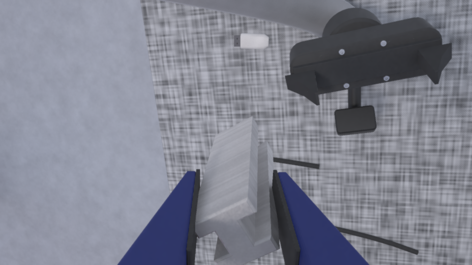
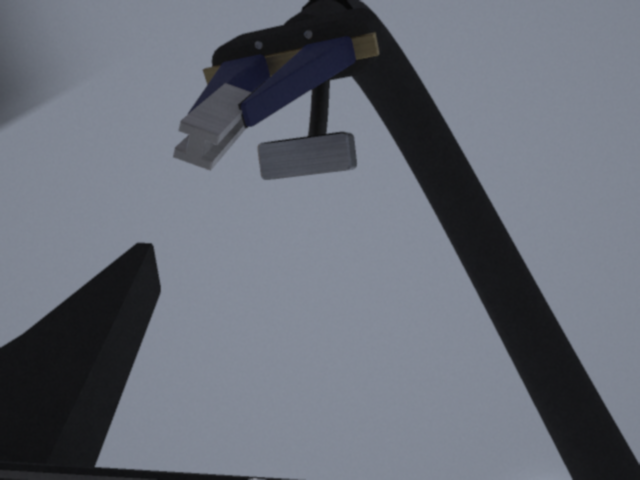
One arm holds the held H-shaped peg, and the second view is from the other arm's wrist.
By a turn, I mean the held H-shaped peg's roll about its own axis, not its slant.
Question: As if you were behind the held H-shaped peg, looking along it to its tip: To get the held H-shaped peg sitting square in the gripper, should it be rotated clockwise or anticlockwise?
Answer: clockwise

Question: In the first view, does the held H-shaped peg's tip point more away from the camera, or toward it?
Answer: away

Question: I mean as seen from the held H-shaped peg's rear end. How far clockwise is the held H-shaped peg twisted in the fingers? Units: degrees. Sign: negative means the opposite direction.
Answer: -31

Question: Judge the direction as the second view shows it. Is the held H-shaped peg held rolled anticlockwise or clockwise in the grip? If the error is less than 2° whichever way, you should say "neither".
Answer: clockwise

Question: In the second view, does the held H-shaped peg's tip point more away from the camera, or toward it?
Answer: toward
